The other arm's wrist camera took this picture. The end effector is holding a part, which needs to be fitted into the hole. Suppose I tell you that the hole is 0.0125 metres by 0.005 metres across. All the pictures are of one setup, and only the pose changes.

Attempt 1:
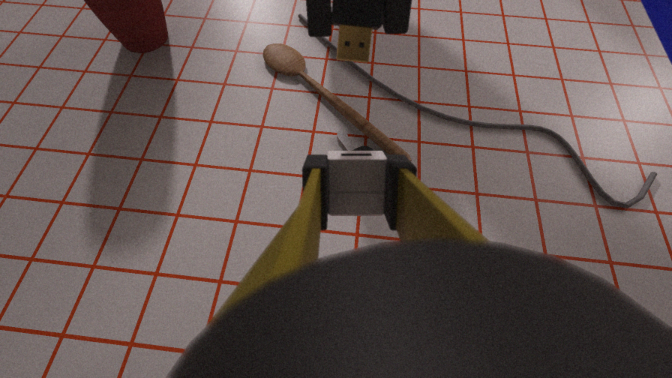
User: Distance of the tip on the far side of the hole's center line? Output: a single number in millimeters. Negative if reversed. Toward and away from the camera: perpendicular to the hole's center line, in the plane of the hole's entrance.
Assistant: +0.6

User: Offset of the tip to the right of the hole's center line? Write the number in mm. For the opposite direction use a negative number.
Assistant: -2.1
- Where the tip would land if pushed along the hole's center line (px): (350, 154)
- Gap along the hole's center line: 35.9 mm

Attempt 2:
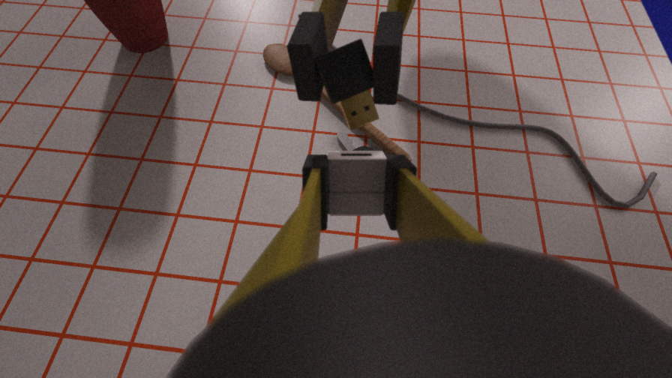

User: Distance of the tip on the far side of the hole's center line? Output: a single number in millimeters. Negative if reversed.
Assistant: -2.1

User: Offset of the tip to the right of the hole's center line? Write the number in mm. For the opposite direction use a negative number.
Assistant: +2.9

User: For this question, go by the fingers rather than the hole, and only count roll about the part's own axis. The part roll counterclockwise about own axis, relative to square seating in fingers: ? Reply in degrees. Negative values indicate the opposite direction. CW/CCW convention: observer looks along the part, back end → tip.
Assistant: +19
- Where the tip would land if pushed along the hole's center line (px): (363, 156)
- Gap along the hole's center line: 12.8 mm

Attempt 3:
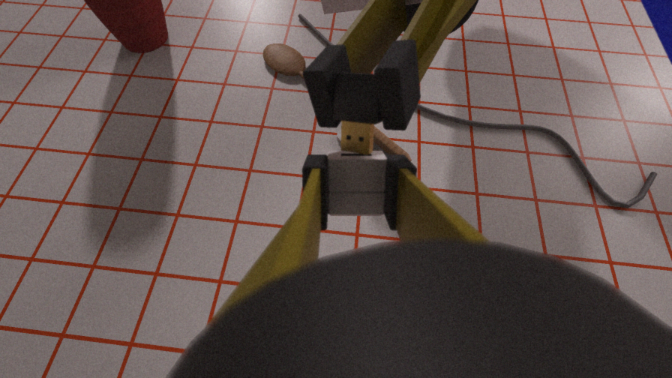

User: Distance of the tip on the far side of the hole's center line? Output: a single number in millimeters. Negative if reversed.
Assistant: -4.0

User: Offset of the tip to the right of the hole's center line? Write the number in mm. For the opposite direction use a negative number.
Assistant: +0.1

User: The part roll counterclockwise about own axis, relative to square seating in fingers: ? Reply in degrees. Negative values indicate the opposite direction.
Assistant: 0
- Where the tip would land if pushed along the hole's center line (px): (356, 157)
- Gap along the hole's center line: 2.2 mm

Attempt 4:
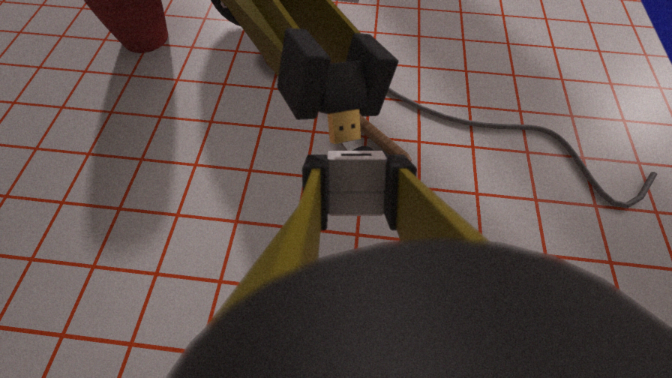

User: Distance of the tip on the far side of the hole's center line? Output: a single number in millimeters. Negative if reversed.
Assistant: -1.9

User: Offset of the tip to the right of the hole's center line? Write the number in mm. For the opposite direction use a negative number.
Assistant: -4.4

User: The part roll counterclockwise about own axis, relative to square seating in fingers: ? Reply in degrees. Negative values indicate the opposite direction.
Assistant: 0
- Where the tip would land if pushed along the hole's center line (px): (345, 155)
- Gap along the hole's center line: 6.0 mm

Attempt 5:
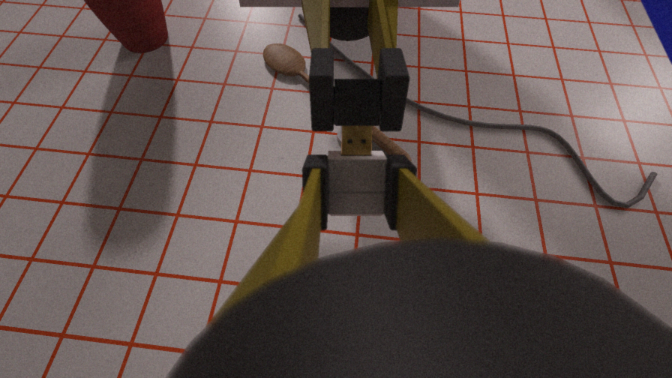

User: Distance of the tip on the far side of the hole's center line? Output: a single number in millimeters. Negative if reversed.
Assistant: 0.0

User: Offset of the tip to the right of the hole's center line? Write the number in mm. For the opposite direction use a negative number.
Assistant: 0.0

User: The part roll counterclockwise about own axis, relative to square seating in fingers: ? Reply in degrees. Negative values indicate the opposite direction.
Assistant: 0
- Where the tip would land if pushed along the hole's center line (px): (356, 154)
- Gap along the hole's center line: 0.2 mm

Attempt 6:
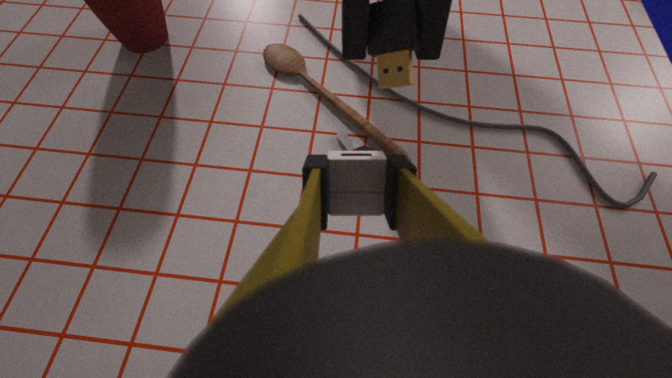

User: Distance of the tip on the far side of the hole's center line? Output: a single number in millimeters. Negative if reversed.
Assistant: -4.4

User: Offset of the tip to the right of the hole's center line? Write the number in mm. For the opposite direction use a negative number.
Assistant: +14.2

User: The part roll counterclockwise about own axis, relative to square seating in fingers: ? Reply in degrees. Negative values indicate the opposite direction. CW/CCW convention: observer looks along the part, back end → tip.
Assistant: -28
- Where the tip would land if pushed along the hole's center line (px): (392, 158)
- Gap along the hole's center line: 26.8 mm
